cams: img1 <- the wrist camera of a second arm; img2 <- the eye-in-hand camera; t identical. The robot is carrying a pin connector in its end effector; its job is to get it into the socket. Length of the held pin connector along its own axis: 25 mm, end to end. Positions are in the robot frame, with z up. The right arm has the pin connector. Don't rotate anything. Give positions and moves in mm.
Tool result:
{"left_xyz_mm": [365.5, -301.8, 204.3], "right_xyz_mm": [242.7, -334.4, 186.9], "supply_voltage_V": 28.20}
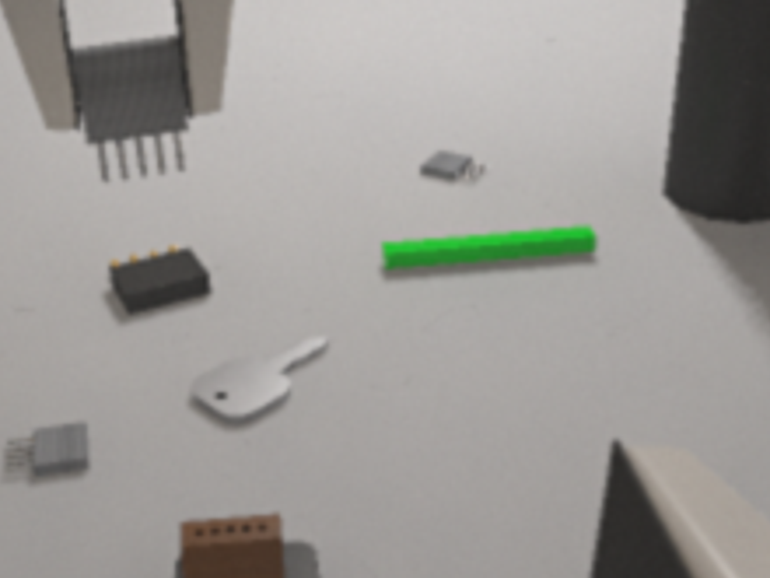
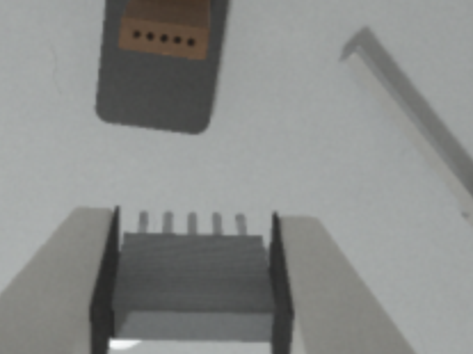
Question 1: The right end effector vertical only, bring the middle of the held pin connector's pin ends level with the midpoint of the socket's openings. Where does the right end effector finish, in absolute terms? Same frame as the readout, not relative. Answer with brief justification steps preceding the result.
Now at [242.7, -334.4, 186.9]
Move by [0.0, 0.0, -86.9]
x: 242.7 + 0.0 = 242.7
y: -334.4 + 0.0 = -334.4
z: 186.9 - 86.9 = 100.0
Final answer: [242.7, -334.4, 100.0]
